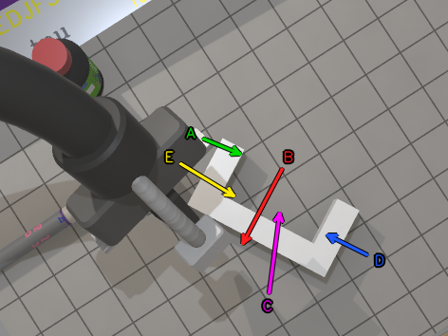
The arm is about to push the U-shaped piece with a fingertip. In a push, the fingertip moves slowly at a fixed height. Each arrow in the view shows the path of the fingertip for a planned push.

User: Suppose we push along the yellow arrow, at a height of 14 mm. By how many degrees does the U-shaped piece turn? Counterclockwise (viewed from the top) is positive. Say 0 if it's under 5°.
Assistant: 0
